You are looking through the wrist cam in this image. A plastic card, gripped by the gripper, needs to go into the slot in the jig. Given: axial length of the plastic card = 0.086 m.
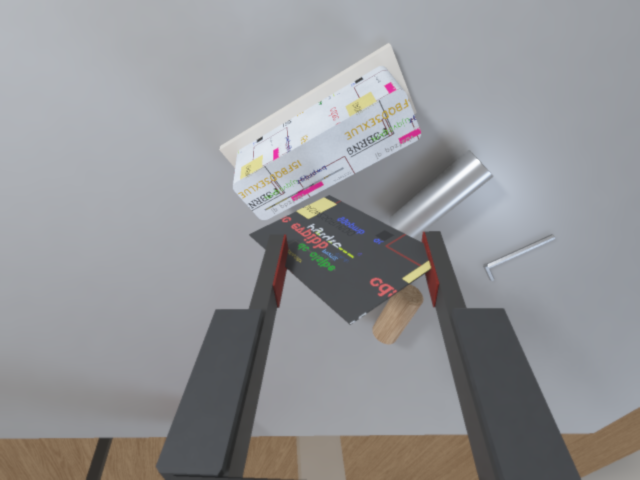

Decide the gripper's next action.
Swing the plastic card's back end 29° left and 11° away from the camera, pivoting on its leading end. Roll it 23° counterclockwise, as seen from its back end. Move the plastic card 8 mm right and 4 mm towards the camera. Then slide it straight in.
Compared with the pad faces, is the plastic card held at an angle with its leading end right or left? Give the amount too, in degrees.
left, 39°
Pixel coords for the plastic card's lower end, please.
[291, 214]
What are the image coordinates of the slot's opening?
[303, 189]
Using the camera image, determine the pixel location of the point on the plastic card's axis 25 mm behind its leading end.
[316, 230]
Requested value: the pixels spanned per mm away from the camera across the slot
1.4
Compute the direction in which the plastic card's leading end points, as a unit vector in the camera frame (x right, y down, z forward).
[-0.57, -0.39, 0.72]
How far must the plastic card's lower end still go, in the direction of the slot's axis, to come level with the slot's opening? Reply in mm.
17 mm
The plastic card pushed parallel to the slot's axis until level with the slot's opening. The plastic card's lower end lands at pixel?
[289, 196]
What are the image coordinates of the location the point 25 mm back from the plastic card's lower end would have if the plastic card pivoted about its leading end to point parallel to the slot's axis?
[293, 243]
